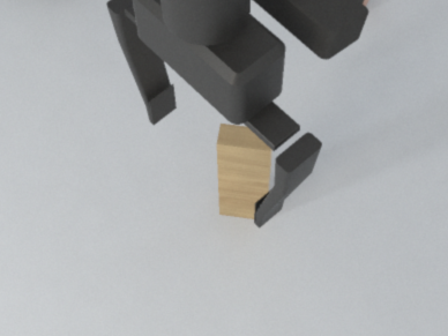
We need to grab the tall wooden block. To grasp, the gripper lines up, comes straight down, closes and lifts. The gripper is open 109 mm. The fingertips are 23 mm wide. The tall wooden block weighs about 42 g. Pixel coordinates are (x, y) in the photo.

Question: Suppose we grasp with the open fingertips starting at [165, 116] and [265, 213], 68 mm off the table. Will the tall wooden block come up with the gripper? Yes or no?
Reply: No
